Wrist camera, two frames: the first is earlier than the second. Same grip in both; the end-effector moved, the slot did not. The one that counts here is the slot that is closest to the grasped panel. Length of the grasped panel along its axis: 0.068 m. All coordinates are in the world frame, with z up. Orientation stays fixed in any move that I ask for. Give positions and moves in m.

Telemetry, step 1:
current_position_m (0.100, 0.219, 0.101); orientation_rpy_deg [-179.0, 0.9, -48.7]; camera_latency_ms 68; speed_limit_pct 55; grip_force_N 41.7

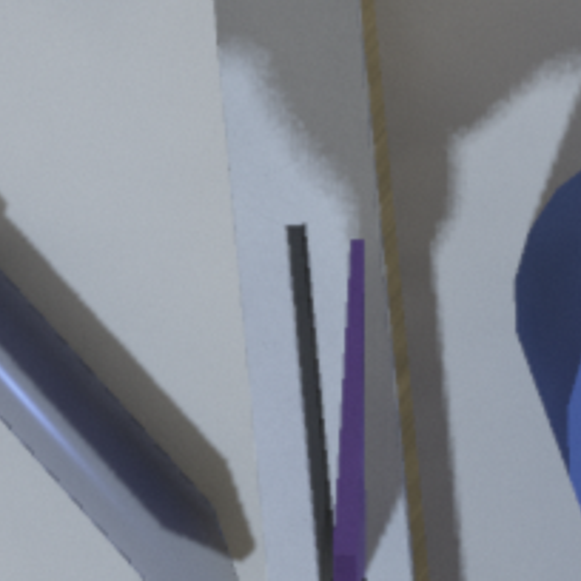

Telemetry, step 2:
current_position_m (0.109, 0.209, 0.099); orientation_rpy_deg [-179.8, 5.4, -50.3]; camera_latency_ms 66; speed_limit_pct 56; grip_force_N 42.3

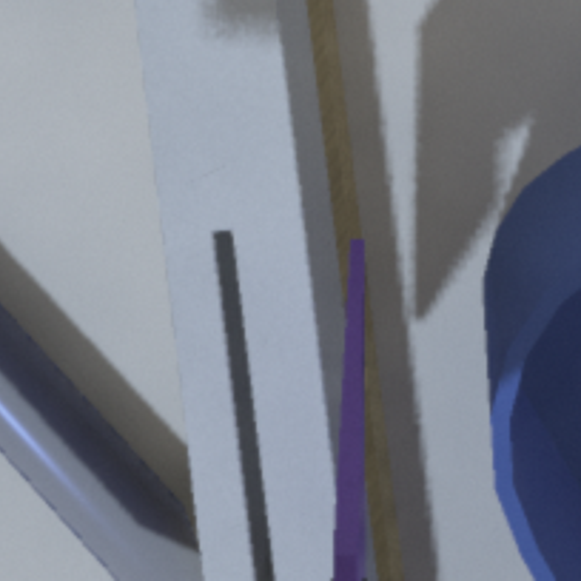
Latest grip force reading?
42.3 N
